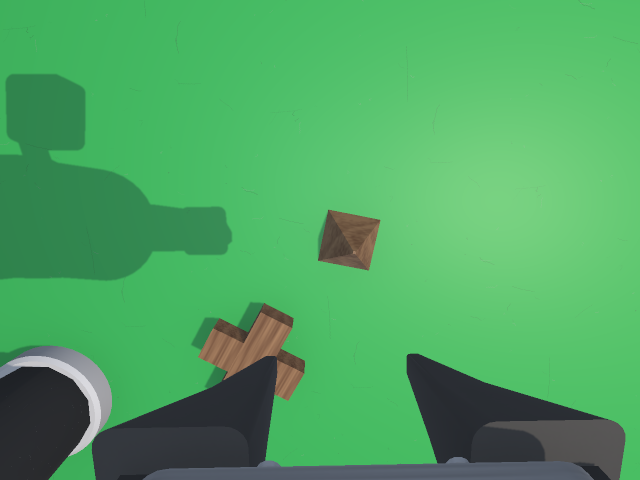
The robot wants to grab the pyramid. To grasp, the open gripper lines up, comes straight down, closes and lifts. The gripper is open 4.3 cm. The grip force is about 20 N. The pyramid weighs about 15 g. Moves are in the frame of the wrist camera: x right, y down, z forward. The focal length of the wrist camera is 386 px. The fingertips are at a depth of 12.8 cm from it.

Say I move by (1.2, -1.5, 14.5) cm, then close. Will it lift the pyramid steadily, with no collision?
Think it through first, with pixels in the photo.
Open fingertips: (317, 277) and (377, 276)
Their height above the table: 2.8 cm
Way in: clear.
Between the pads: nothing. They close 0.8 cm to the side of it.
Answer: No.

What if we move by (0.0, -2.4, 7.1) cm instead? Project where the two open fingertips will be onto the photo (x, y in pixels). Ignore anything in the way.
(292, 273) and (375, 272)

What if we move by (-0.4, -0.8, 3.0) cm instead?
(276, 321) and (381, 320)
